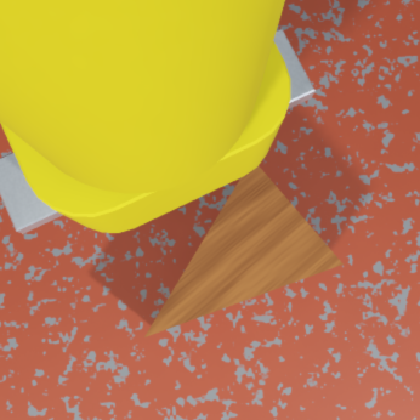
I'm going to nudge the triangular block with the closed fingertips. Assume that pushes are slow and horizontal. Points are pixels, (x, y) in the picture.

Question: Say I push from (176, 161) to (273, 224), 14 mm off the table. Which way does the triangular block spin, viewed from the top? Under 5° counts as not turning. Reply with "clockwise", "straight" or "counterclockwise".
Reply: clockwise

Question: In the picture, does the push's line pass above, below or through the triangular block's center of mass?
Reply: Above it

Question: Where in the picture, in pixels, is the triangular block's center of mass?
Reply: (243, 255)

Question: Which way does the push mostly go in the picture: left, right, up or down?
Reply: right
